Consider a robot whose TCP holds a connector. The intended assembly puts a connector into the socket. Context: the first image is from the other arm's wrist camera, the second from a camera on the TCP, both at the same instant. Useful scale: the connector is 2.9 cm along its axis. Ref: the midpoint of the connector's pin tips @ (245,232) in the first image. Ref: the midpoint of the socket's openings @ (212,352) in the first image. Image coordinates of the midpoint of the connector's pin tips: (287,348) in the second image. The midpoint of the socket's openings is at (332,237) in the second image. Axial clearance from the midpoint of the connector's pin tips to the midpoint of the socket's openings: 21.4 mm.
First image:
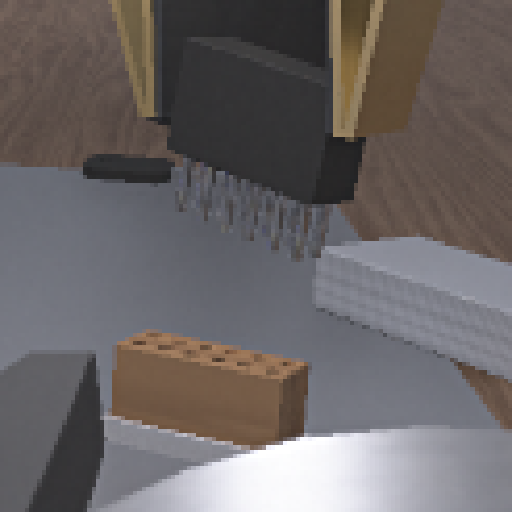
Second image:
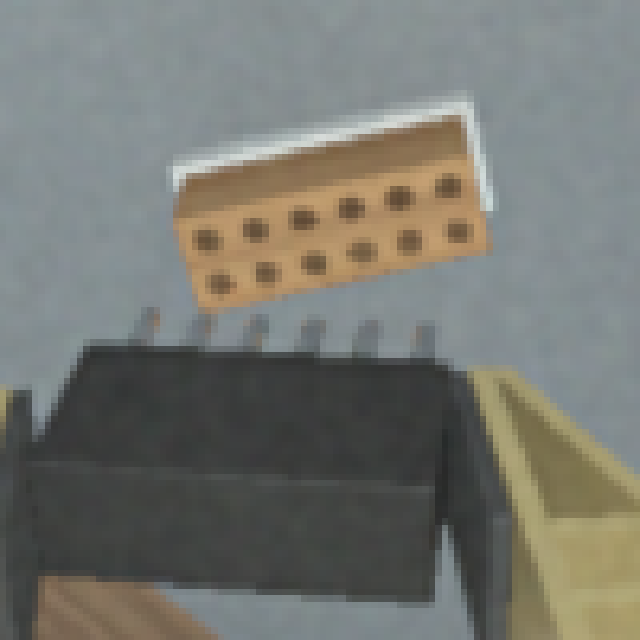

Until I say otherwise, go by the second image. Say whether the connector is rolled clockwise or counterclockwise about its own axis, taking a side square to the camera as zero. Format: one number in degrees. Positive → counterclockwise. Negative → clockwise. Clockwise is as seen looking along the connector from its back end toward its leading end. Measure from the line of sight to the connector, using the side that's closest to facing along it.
+16.8

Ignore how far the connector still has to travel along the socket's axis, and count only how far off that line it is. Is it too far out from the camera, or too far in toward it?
Too far out from the camera, 1.8 mm.

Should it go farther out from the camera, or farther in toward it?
Farther in toward the camera, 1.8 mm.

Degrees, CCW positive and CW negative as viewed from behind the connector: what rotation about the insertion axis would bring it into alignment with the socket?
13.1°

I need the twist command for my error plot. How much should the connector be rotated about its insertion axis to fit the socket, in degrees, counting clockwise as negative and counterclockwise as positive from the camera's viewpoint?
13.1°

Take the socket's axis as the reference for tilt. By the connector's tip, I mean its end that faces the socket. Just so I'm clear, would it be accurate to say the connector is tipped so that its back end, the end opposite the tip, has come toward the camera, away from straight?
No

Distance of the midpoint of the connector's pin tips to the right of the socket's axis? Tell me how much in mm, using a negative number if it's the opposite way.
-4.0

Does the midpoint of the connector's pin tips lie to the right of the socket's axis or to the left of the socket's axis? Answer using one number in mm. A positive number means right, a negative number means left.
-4.0
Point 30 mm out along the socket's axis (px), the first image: (224,178)
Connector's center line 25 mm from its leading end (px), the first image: (275,87)
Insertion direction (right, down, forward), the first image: [-0.09, 0.98, 0.20]
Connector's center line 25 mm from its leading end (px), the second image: (238,504)
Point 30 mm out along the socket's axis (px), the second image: (331,377)
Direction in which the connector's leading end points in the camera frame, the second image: [0.09, -0.45, 0.89]
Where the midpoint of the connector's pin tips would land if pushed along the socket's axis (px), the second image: (293,252)
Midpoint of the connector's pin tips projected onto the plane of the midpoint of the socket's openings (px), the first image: (237,356)
